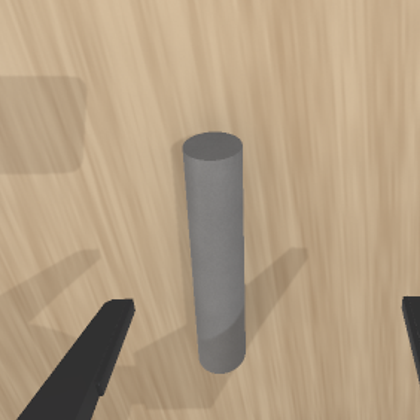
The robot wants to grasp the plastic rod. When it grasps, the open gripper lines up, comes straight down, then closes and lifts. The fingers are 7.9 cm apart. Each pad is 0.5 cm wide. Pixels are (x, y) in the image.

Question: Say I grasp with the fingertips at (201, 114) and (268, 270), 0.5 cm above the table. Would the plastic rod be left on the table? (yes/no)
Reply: yes
